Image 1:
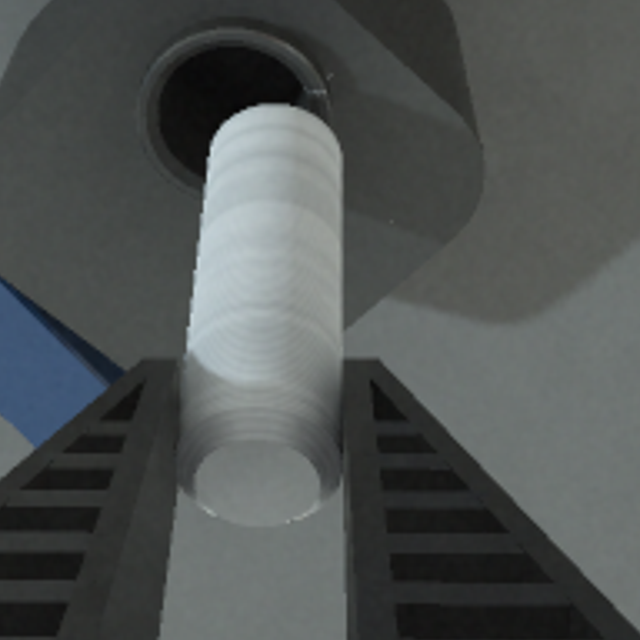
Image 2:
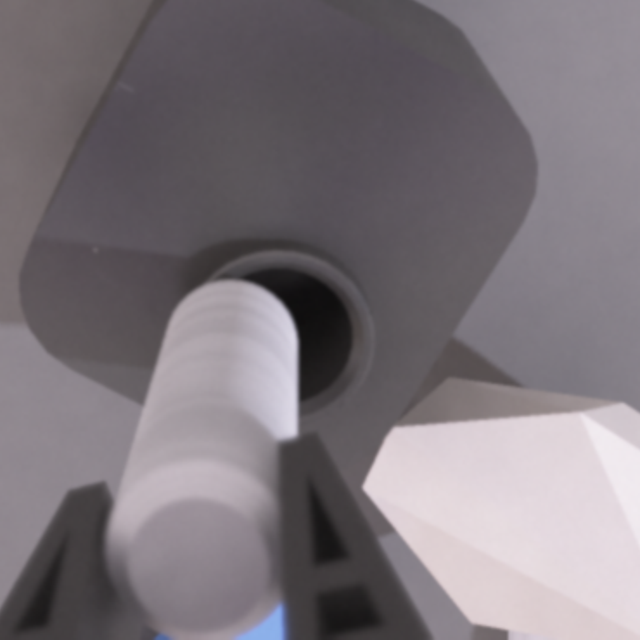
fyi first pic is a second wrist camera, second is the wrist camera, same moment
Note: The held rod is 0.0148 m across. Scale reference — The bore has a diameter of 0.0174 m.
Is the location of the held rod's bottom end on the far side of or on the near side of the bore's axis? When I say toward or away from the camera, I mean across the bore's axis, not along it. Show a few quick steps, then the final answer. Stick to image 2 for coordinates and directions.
Image 2: tip at (232, 338), bore at (278, 341)
Image 1: tip at (275, 150), bore at (233, 121)
Let g be the gap along the axis, d the offset away from image 2's camera, and s the offset to the right in image 2
s ≈ -5.4 mm
In image 2 it looks -0.5 mm out along the axis: 0.45 g + 0.89 d + 0.03 s = -0.5
In image 1 it looks 2.7 mm out along the axis: 0.44 g - 0.89 d - 0.14 s = 2.7
Solving: g = 1.8 mm, d = -1.3 mm
Answer: near side

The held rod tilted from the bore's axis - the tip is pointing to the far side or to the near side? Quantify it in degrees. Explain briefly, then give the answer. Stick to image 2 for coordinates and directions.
Tip at (232, 338)
50 mm back along its center line: (199, 558)
If it were straight, that would be at (216, 633)
The difference has a component of 71.0 px to the near side
At about 11.42 px/mm, that's 71.0 / 11.42 = 6.2 mm
Its back end leans asin(6.2 / 50) = 7° that way, so its tip points to the far side
Answer: 7° to the far side

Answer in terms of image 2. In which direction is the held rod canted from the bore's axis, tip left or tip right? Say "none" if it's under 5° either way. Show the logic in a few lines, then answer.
Tip at (232, 338)
50 mm back along its center line: (199, 558)
If it were straight, that would be at (216, 633)
The difference has a component of 17.7 px left
At about 12.98 px/mm, that's 17.7 / 12.98 = 1.4 mm
Its back end leans asin(1.4 / 50) = 2° that way, so its tip points right
Answer: none

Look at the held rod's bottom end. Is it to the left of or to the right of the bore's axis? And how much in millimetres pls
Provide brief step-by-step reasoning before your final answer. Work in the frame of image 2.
Tip at (232, 338), bore at (278, 341)
Gap along the axis ≈ 1.9 mm
Pushed straight in, it lands at (232, 330)
Its miss has a component of 46.4 px left
Scale that way ≈ 8.62 px/mm
Offset = 46.4 / 8.62 = 5.4 mm
Answer: 5.4 mm left
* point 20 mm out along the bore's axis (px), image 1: (223, 207)
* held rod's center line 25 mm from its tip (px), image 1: (268, 291)
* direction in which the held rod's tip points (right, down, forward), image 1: [0.04, -0.61, 0.79]
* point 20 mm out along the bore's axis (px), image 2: (281, 432)
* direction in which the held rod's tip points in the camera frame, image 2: [0.07, -0.09, 0.99]
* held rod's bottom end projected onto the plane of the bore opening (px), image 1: (276, 143)
